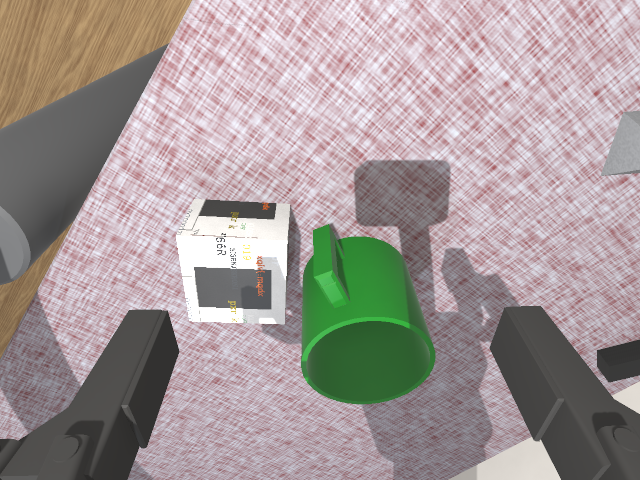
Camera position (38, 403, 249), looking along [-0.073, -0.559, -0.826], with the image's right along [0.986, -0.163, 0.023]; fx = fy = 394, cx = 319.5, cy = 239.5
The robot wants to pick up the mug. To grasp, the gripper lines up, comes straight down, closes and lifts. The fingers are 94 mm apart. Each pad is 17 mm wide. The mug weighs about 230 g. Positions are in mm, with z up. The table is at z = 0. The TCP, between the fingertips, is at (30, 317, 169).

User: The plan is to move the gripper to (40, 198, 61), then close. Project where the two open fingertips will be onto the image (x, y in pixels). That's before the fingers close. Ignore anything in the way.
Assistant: (297, 330) and (434, 328)

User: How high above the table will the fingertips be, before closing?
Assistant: 61 mm

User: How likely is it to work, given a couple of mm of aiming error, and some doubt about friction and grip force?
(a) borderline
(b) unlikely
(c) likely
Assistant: c
